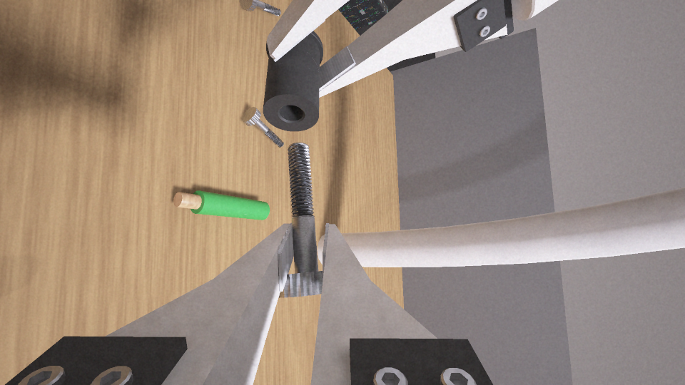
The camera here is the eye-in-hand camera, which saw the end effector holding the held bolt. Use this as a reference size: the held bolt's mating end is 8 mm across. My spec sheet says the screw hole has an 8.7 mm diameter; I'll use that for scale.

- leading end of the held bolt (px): (298, 146)
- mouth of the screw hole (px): (291, 114)
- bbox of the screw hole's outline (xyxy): [279, 106, 303, 122]
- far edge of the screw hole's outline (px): (291, 122)
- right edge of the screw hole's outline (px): (303, 115)
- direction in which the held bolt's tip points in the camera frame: [-0.10, -0.96, 0.25]
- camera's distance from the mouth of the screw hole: 11.7 cm
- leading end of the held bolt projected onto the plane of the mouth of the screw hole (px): (299, 120)
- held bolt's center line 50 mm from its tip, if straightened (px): (292, 288)

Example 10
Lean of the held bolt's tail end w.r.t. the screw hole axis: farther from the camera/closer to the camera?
farther

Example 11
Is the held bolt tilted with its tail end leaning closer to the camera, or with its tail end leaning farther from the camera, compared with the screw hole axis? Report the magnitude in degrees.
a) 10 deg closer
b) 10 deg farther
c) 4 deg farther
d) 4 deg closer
b

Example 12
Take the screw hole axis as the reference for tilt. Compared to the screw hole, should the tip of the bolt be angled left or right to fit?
Right.

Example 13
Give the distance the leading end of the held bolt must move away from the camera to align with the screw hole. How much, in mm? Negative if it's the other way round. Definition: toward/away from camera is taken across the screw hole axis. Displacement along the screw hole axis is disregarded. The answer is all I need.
-3

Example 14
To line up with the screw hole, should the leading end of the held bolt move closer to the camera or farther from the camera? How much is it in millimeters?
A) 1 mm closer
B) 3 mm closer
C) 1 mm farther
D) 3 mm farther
B
